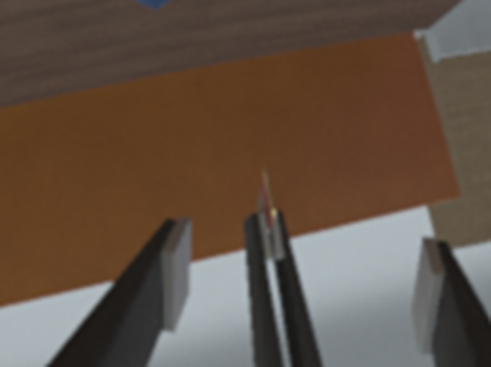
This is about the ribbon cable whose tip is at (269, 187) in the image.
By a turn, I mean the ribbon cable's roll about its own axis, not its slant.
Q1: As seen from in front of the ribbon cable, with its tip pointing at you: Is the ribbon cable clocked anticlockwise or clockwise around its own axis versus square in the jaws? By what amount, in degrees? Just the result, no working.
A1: 6° clockwise

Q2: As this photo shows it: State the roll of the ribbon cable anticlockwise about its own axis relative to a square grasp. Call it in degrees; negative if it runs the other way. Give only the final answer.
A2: -6
